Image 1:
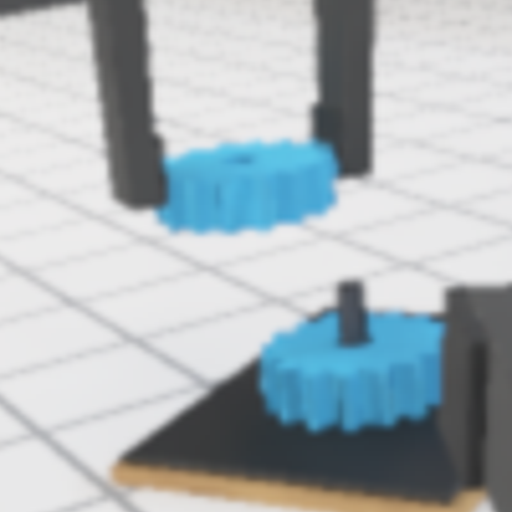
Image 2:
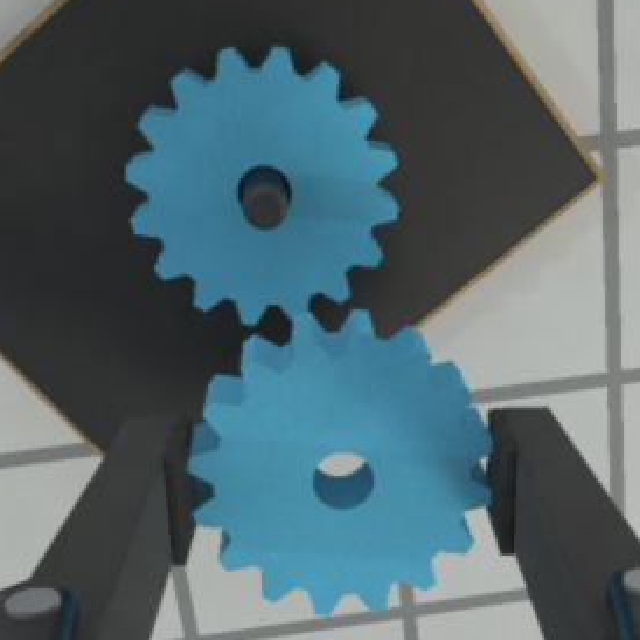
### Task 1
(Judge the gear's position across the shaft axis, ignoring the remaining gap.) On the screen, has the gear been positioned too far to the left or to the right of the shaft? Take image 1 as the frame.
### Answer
It has been positioned too far to the left.
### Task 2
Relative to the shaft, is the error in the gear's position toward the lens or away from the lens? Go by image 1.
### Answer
Away from the lens
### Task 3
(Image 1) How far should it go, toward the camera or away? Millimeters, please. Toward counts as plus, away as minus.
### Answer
+26 mm
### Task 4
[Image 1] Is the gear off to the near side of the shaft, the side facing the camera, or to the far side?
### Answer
far
